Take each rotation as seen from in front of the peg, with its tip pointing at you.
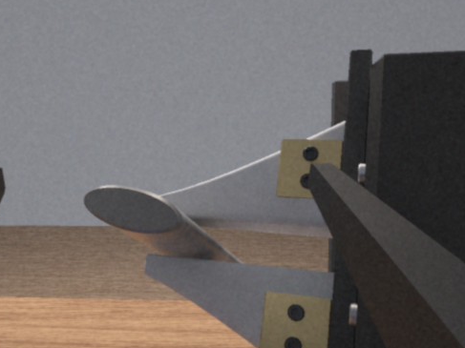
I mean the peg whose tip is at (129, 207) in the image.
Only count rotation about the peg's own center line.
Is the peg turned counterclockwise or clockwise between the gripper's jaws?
Clockwise
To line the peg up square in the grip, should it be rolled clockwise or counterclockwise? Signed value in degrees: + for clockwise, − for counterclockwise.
-10
